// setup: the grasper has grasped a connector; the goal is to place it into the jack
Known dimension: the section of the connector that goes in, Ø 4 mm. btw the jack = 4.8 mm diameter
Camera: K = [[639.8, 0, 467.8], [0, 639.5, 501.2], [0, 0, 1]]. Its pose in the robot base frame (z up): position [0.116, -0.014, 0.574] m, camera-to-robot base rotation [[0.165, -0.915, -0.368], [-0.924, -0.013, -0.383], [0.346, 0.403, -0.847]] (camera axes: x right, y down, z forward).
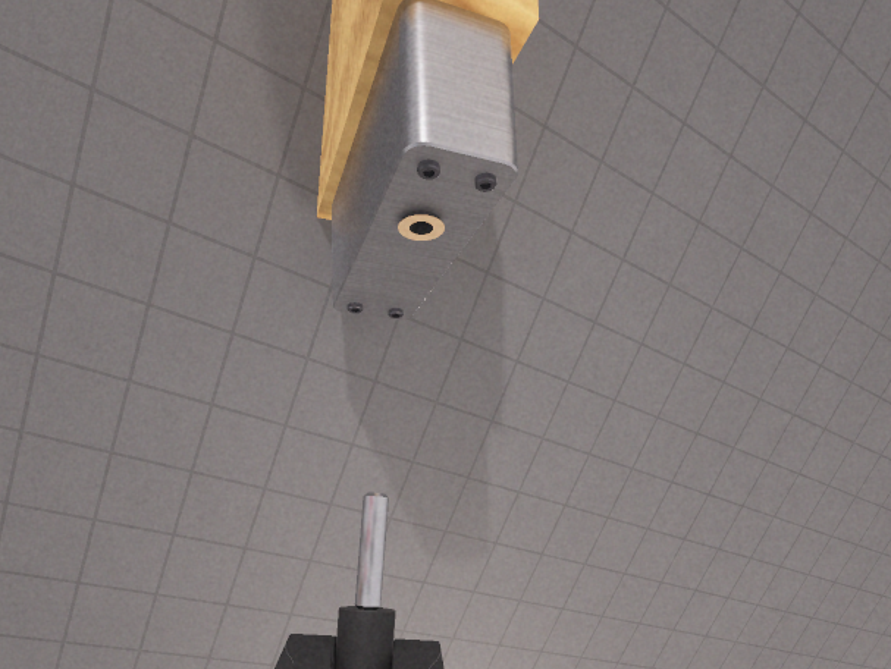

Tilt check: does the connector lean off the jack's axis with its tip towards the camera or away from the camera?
Towards

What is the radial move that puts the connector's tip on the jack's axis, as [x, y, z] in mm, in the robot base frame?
[-8.2, -14.4, -13.3]

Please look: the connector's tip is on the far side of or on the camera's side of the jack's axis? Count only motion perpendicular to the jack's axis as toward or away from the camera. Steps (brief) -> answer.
Tip at [376, 493], jack at [421, 228]
Gap along the axis ≈ 56.0 mm
Pushed straight in, it lands at [369, 163]
Its miss has a component of 62.9 px towards the camera
Scale that way ≈ 3.28 px/mm
Offset = 62.9 / 3.28 = 19.2 mm
=> Camera's side

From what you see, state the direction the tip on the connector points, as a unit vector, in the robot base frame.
[0.89, -0.08, -0.44]

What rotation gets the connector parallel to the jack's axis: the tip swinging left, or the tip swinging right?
Left

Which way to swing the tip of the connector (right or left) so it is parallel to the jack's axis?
Left
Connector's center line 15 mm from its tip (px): [368, 589]
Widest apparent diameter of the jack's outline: 24 px
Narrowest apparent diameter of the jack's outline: 13 px
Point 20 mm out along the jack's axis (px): [424, 323]
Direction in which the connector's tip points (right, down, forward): [0.07, -1.00, 0.07]
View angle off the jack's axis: 59°
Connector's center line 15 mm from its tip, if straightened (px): [378, 590]
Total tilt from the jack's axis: 7°
